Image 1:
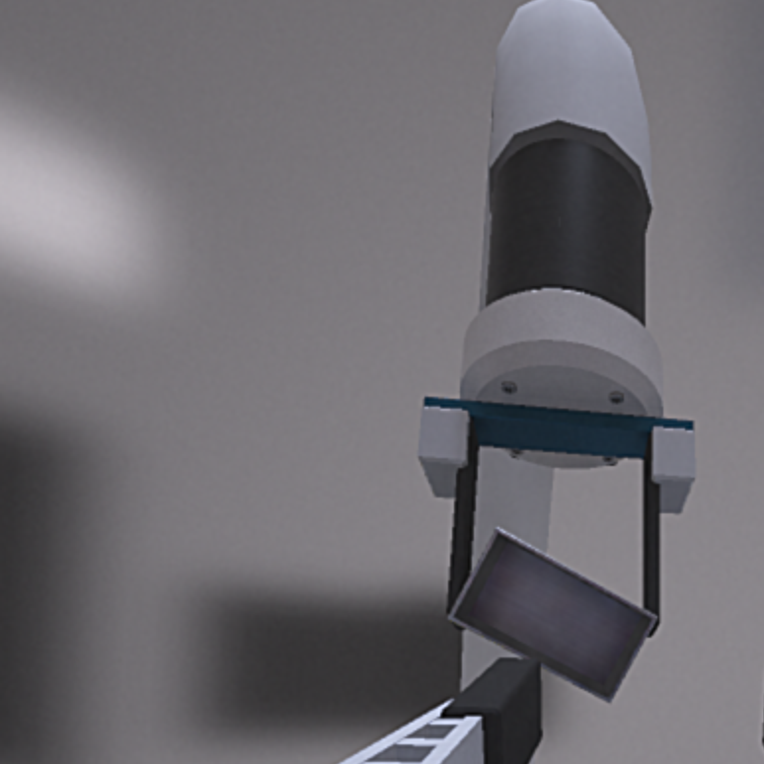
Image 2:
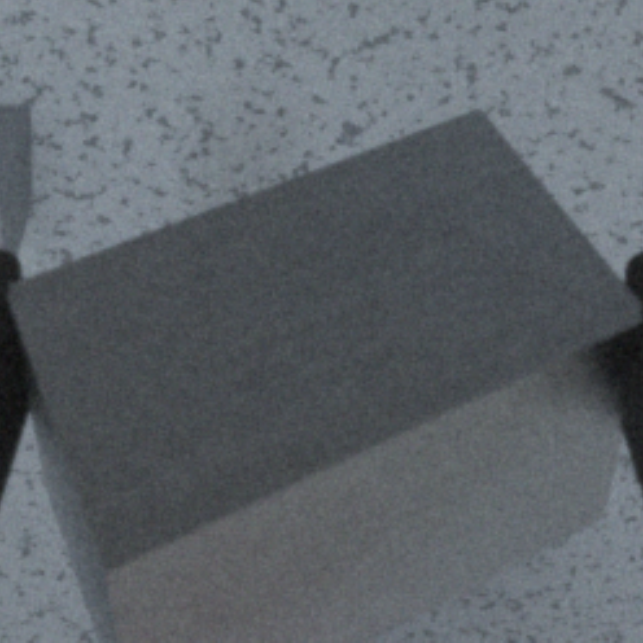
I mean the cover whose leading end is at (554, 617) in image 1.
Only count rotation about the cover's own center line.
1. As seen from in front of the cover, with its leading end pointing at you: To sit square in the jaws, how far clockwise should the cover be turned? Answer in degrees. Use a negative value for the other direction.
-26

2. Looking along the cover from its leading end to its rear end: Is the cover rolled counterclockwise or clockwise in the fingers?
clockwise

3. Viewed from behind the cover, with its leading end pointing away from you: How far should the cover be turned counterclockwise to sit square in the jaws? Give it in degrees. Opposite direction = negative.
-26

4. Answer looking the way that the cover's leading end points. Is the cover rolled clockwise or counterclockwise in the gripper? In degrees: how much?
26° counterclockwise
